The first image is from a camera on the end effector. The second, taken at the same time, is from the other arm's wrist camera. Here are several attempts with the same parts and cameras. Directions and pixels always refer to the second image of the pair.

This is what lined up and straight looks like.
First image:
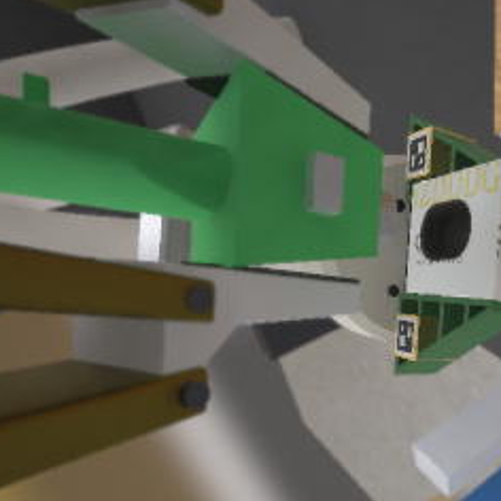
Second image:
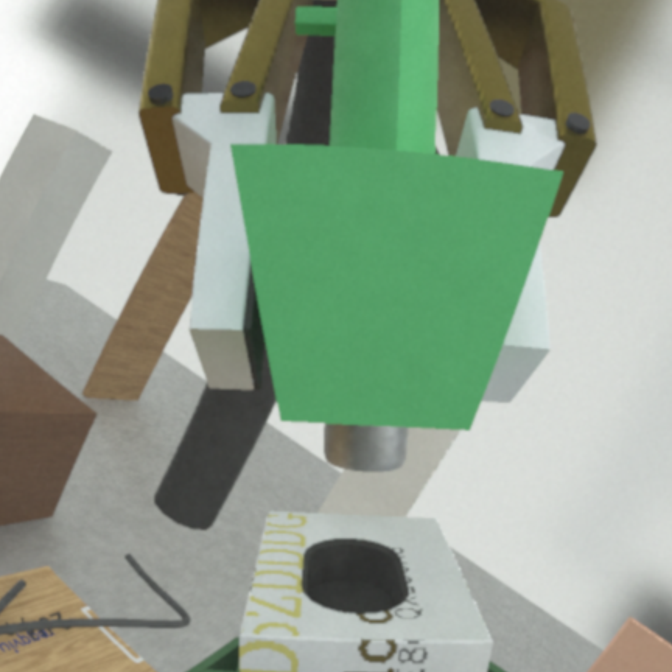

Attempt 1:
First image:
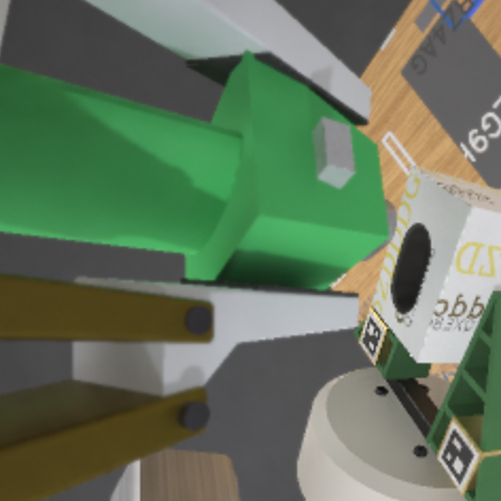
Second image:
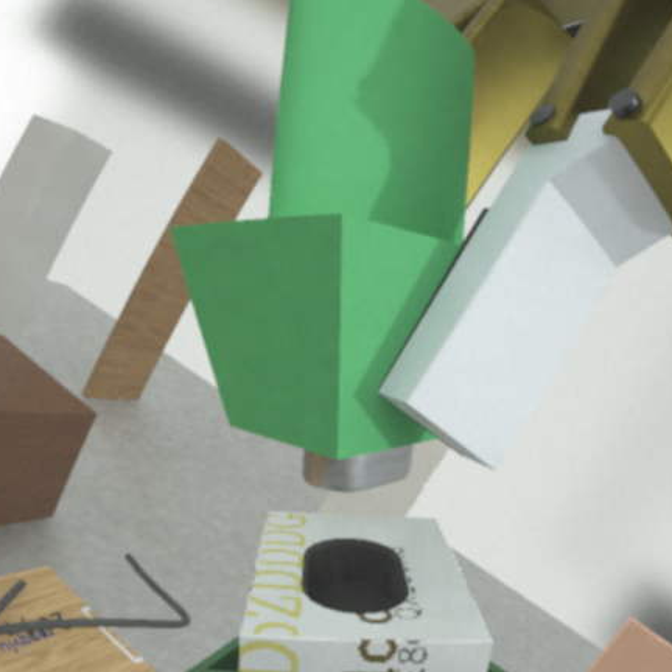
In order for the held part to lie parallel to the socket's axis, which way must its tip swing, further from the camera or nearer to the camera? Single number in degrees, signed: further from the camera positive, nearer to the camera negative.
1
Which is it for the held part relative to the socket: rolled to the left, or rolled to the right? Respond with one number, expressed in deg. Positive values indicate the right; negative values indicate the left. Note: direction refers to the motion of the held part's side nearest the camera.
-43
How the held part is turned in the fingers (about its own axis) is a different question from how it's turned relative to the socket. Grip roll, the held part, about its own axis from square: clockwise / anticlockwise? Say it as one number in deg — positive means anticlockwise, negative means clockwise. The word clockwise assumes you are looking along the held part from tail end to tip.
21
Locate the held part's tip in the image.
(357, 476)
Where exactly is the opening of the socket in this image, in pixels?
(353, 571)
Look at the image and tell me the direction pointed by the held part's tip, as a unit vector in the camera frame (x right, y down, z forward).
[-0.08, 0.97, 0.25]

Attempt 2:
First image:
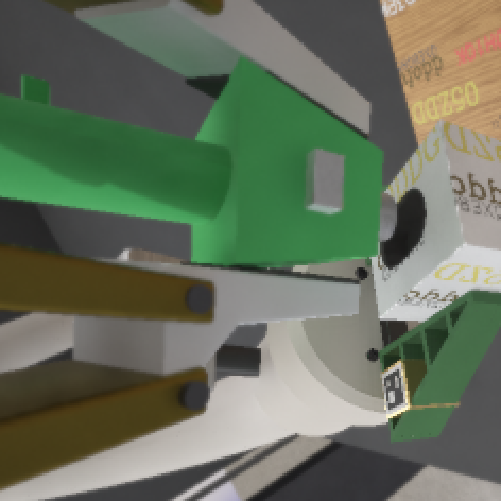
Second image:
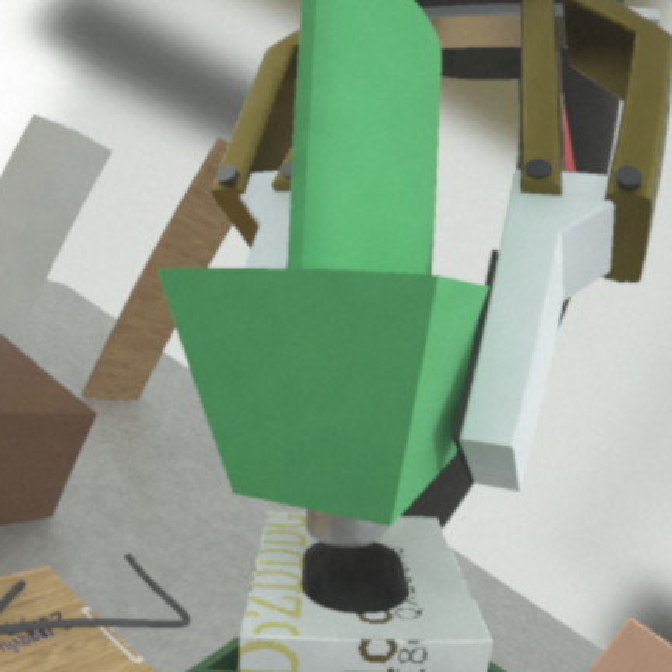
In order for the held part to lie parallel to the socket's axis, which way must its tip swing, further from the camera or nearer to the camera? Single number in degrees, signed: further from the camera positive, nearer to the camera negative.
0
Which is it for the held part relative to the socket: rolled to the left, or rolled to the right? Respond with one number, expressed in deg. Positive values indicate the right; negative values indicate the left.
-24
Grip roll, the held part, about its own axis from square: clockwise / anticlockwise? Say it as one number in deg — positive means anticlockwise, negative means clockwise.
2
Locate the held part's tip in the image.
(356, 521)
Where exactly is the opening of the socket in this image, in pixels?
(353, 571)
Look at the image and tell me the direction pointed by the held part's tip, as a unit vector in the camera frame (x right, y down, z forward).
[-0.05, 0.96, 0.27]

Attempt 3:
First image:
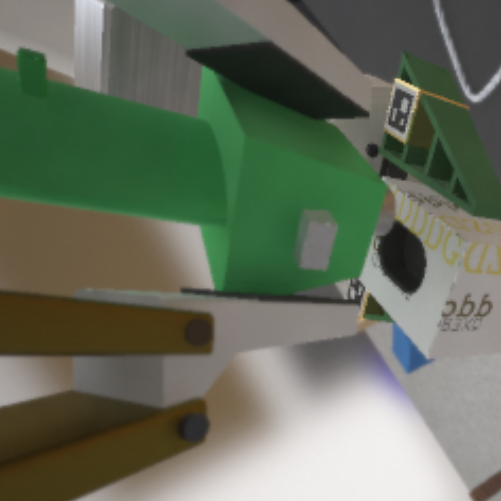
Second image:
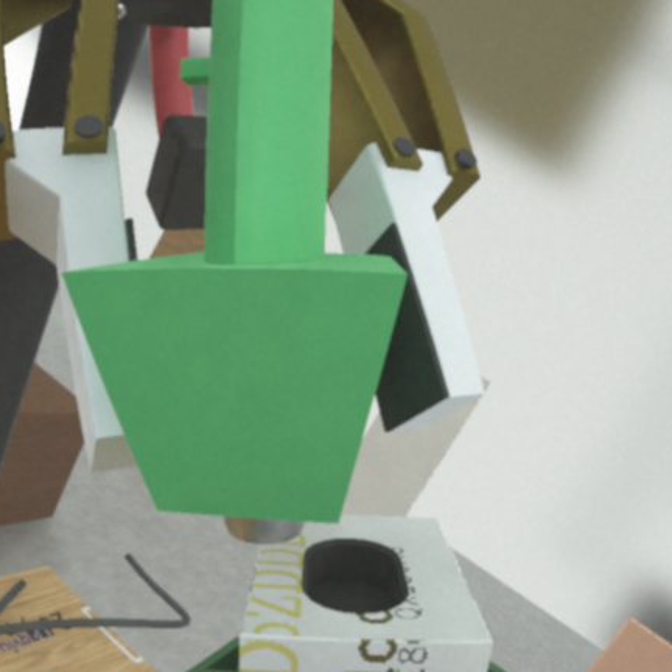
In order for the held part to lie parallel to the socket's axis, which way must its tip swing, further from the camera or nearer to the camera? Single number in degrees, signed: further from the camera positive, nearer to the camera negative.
-5
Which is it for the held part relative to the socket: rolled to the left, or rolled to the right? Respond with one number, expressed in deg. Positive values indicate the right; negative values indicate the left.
-4
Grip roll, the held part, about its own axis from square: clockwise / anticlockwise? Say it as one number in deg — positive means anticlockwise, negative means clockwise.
-31
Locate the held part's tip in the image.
(270, 511)
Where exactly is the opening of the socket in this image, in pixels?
(353, 571)
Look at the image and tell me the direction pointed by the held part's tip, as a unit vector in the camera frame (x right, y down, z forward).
[-0.03, 0.94, 0.35]

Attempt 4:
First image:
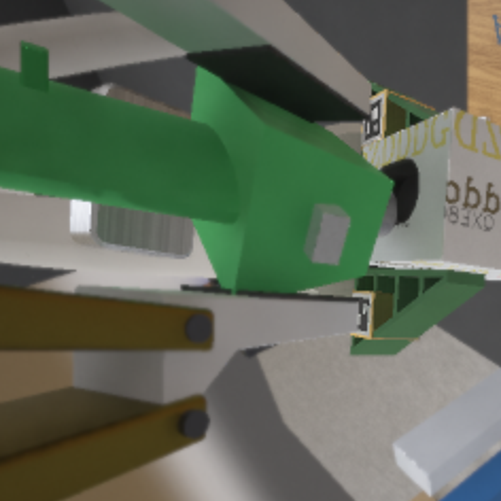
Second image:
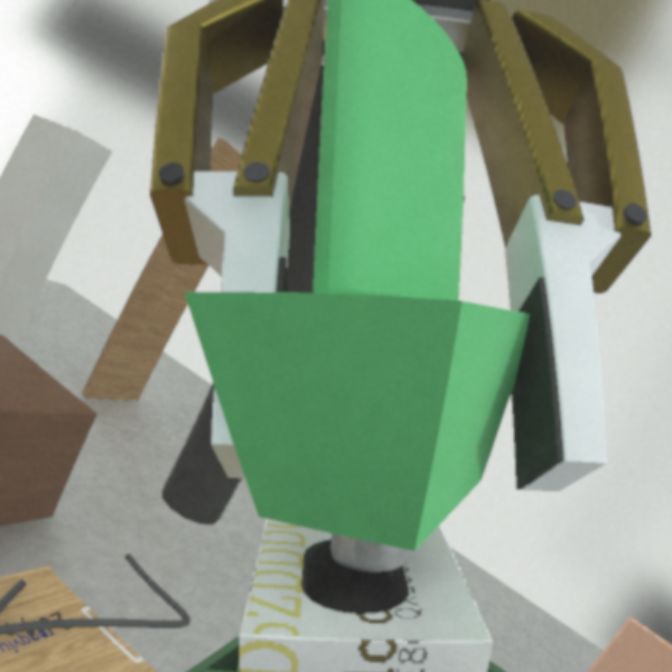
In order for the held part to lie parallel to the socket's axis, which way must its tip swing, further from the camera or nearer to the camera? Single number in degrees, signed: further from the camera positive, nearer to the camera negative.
2
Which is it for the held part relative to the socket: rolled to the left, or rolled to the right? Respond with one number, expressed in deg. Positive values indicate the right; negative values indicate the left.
-27
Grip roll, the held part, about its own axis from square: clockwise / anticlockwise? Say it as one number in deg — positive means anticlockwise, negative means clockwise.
-27
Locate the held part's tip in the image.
(381, 545)
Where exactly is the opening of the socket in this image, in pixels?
(353, 571)
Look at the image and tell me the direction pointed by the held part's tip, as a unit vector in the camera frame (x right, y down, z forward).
[-0.04, 0.97, 0.23]

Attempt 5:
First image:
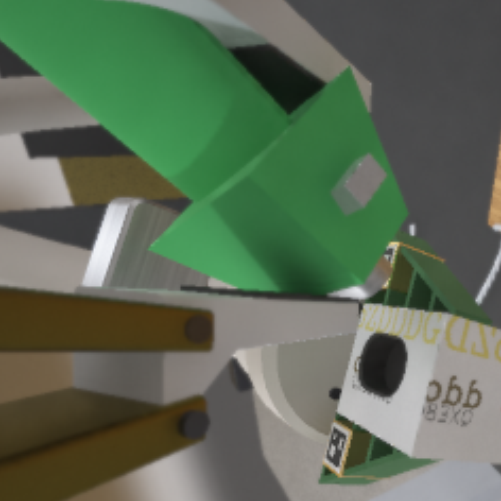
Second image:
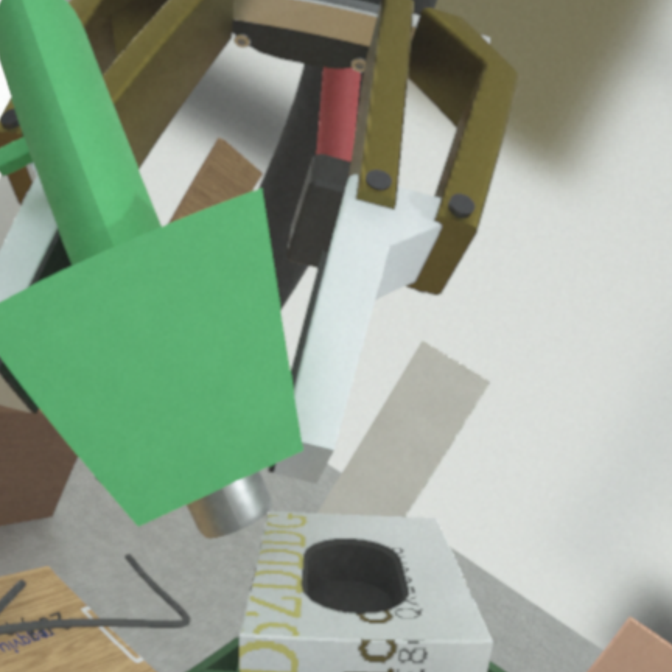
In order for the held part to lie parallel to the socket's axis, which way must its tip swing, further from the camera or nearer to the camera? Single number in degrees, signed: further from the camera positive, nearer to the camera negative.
2
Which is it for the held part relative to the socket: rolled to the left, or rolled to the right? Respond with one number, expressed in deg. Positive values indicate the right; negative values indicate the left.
15
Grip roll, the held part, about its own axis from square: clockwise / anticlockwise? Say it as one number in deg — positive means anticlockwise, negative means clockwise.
14
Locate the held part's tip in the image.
(234, 511)
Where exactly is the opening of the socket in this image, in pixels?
(353, 571)
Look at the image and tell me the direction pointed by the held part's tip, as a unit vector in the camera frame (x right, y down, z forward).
[0.38, 0.90, 0.23]
